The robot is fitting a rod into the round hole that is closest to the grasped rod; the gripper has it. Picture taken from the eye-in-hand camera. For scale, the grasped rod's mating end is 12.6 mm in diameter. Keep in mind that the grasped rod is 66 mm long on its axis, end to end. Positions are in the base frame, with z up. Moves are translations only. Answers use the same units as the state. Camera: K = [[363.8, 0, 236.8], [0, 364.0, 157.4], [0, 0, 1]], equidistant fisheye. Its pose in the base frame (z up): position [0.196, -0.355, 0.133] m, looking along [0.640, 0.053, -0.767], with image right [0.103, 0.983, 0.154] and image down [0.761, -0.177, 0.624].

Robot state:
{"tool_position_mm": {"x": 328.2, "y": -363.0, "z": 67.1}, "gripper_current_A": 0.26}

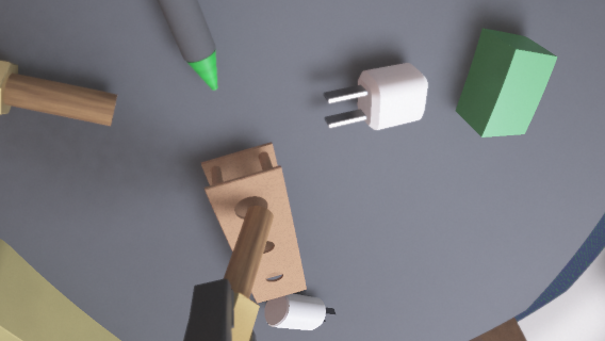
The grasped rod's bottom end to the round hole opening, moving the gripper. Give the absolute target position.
{"x": 328.3, "y": -366.3, "z": 62.4}
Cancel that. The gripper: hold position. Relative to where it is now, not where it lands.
{"x": 0.0, "y": 0.0, "z": 0.0}
